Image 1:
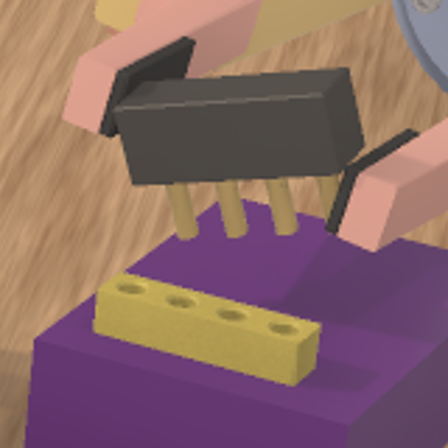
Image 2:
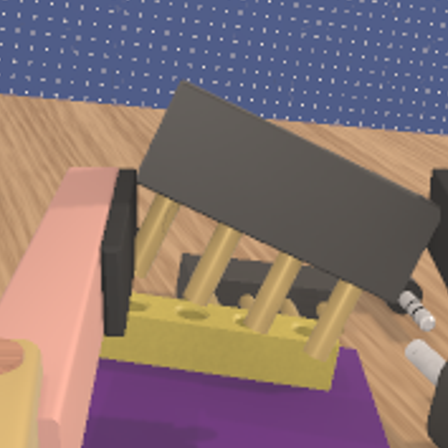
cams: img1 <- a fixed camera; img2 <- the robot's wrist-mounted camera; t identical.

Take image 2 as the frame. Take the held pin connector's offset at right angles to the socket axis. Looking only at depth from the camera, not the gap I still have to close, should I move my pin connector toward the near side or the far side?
Toward the far side.
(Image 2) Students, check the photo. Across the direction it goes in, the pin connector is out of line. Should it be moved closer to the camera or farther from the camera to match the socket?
Farther
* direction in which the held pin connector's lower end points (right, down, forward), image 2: [-0.44, 0.89, 0.14]
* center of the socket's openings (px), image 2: (220, 316)
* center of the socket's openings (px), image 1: (208, 306)
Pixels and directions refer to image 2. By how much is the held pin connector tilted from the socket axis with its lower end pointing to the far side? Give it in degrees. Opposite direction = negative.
-10.0
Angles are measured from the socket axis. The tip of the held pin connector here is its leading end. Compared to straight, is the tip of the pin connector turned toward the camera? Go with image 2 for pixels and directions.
Yes
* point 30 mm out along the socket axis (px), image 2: (260, 99)
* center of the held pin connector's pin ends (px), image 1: (262, 231)
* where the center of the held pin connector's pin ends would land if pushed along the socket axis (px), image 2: (216, 364)
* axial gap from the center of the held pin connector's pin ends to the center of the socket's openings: 6.6 mm
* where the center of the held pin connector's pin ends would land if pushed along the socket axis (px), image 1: (257, 273)
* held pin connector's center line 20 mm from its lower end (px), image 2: (300, 163)
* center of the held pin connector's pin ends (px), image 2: (225, 314)
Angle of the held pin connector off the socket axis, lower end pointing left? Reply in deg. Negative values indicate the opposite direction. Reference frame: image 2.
+15.8
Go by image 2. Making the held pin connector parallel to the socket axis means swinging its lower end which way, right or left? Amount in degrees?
right, 15.8°
